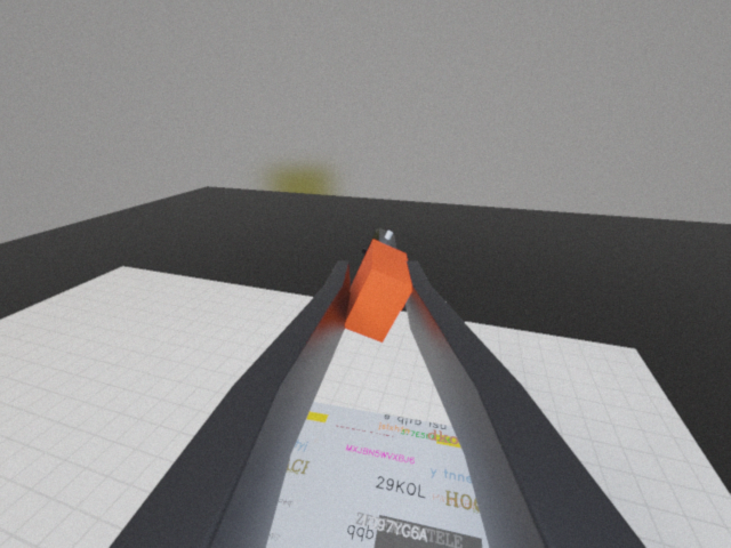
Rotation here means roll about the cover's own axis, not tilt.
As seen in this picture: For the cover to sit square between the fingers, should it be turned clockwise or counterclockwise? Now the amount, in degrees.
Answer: 25 degrees counterclockwise
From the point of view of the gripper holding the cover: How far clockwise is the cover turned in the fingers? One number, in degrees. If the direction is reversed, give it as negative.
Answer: 25
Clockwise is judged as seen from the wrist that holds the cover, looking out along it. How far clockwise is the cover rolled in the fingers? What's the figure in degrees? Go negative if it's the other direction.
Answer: 25
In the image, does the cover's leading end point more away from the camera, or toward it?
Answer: Away
